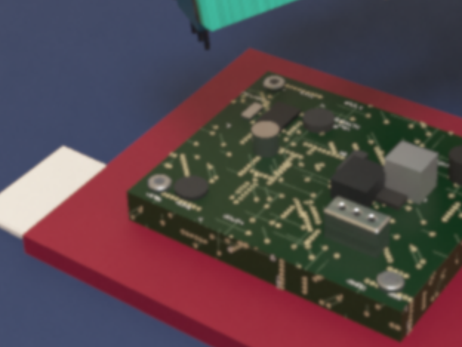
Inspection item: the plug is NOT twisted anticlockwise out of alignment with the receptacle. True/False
True

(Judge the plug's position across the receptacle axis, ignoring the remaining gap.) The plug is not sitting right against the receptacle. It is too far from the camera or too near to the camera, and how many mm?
Too far from the camera, by 25 mm.

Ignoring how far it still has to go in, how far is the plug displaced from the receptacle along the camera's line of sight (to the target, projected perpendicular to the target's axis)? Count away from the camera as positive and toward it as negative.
+25 mm

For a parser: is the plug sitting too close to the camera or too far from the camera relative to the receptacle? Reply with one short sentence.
It is too far from the camera.

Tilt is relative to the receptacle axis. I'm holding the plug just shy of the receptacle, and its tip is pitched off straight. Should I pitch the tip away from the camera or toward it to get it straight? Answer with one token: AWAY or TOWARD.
TOWARD

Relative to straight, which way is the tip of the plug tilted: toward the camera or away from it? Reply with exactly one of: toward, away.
away

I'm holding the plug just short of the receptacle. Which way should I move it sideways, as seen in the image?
Right.

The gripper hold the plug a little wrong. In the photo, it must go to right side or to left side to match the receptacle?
Right side

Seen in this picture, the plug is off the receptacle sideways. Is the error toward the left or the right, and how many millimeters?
Toward the left, 32 mm
